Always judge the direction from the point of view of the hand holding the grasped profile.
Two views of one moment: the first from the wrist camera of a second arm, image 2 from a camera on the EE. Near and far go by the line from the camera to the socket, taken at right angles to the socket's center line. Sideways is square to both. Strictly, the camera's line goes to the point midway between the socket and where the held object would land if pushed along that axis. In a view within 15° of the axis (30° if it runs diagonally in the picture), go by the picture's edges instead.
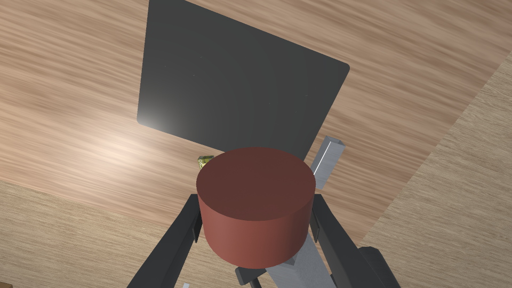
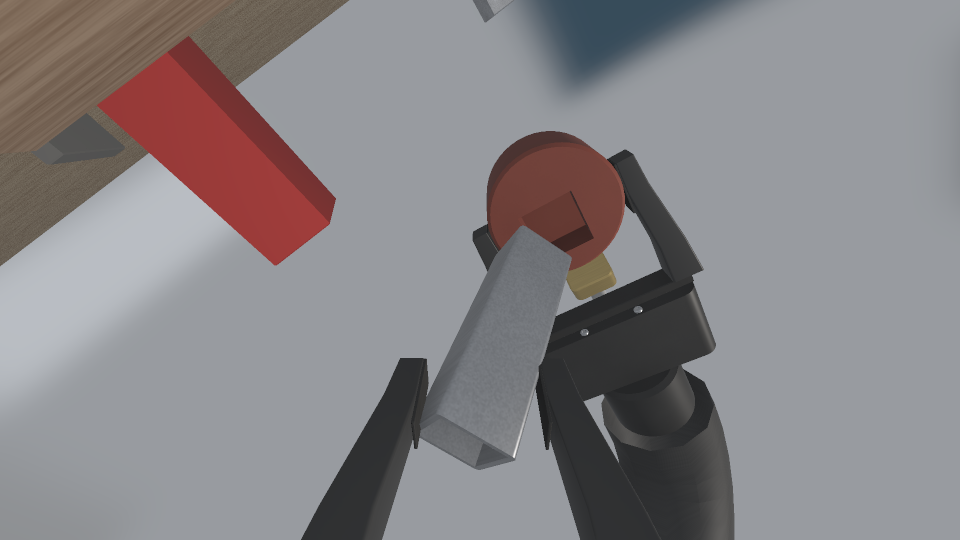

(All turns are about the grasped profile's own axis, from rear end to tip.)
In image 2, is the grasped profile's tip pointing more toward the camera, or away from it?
Away
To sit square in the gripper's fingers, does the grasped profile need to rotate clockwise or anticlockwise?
Anticlockwise
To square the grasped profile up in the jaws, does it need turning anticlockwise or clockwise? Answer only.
Anticlockwise
